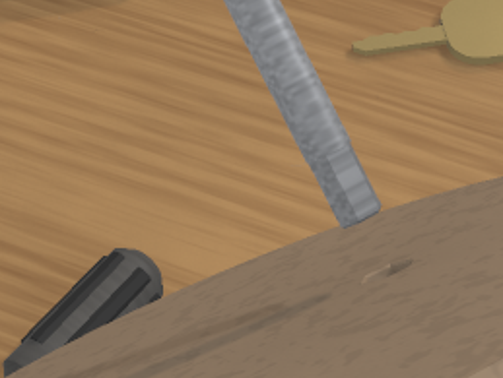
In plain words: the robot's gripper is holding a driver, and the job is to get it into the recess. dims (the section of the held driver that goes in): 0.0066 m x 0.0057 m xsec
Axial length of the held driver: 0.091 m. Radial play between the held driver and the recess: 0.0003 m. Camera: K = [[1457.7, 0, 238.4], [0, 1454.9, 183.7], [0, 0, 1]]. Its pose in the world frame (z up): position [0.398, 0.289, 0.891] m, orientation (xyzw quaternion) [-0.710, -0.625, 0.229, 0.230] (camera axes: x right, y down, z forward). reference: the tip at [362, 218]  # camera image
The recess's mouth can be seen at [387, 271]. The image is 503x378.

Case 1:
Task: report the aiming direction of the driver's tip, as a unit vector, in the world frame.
[0.71, 0.35, -0.61]

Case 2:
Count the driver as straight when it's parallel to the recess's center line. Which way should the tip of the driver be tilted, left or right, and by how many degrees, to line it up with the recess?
Left, 4.4 degrees

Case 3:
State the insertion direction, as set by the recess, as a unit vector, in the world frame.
[0.70, 0.28, -0.66]

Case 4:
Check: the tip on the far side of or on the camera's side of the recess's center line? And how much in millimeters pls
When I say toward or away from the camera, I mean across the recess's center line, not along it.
0.9 mm to the far side
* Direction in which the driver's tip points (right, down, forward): [0.46, 0.89, 0.06]
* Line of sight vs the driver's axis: 82.9°

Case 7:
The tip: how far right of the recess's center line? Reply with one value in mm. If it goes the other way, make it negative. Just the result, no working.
-0.3
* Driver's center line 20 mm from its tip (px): [294, 85]
